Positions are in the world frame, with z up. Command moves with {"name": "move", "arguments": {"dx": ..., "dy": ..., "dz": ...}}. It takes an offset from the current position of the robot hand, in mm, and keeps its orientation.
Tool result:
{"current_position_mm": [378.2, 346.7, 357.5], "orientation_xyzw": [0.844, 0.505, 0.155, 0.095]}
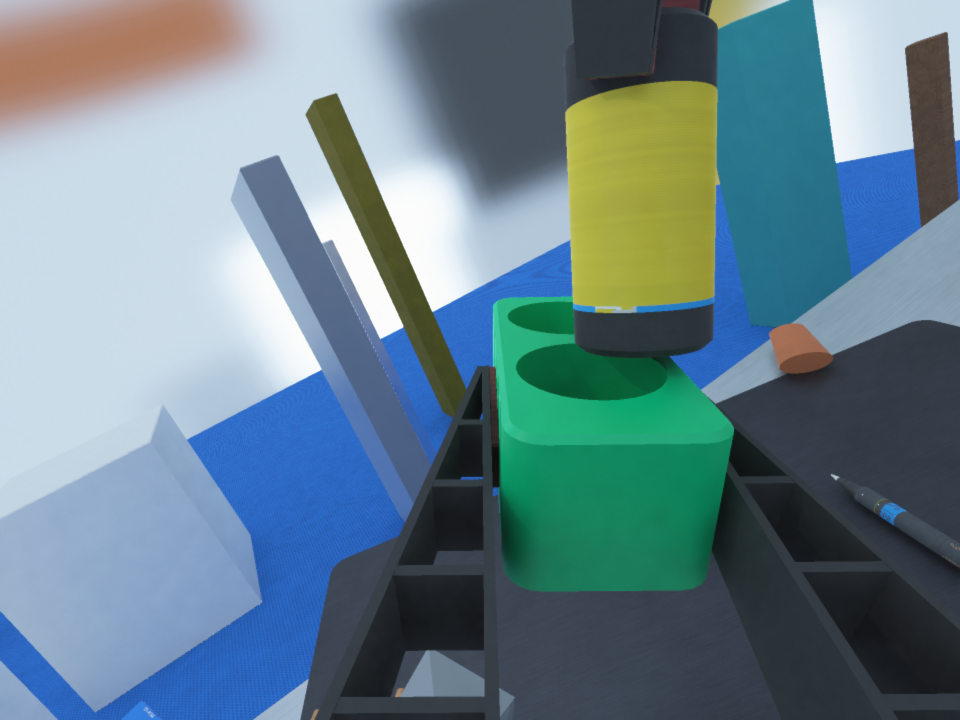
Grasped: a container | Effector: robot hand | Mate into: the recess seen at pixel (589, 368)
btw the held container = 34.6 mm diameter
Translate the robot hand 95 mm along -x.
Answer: {"name": "move", "arguments": {"dx": -95.0, "dy": 0.0, "dz": 0.0}}
